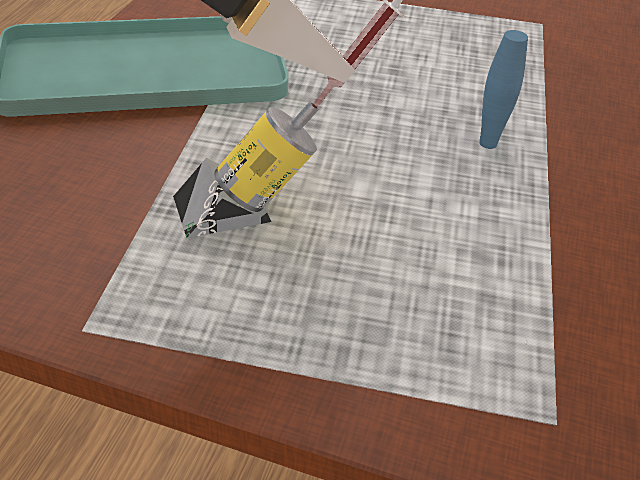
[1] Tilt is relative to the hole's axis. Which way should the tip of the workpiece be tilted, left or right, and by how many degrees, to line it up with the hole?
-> Left, 4 degrees
